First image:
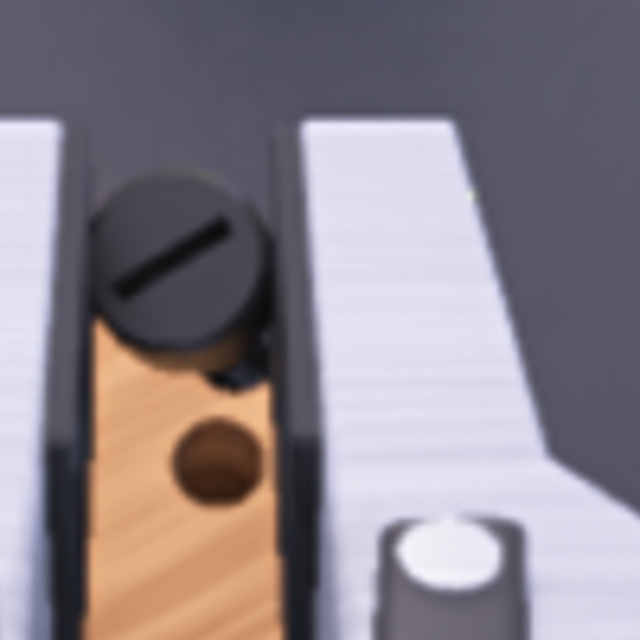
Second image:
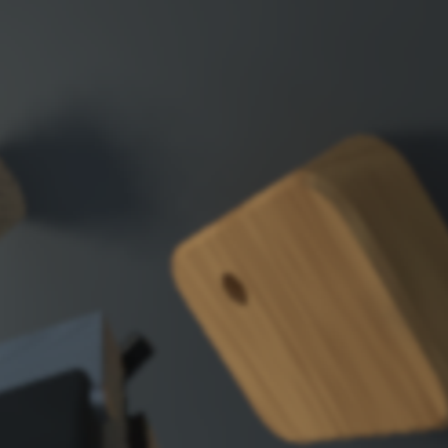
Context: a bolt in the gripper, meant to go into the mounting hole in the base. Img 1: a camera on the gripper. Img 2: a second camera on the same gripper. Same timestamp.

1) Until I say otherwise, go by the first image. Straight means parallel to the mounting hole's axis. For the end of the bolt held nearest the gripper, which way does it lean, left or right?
left
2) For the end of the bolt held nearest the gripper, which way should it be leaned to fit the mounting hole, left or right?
right
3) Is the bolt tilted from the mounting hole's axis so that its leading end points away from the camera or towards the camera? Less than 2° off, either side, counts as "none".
away
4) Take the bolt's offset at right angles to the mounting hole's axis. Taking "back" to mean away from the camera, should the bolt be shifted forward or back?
forward
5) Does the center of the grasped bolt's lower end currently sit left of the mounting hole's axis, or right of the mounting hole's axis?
right
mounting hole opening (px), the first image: [218, 462]
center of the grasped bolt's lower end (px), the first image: [237, 354]
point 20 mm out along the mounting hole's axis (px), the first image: [224, 379]
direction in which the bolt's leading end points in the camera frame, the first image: [0.17, 0.27, 0.95]
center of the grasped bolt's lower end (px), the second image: [142, 342]
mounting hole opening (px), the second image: [234, 289]
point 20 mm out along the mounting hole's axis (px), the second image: [154, 344]
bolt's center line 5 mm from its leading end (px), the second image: [124, 362]
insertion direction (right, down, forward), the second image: [0.78, -0.55, 0.29]
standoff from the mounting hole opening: 21.3 mm
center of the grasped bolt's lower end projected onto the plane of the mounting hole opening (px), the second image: [228, 283]
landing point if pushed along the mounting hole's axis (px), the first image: [229, 445]
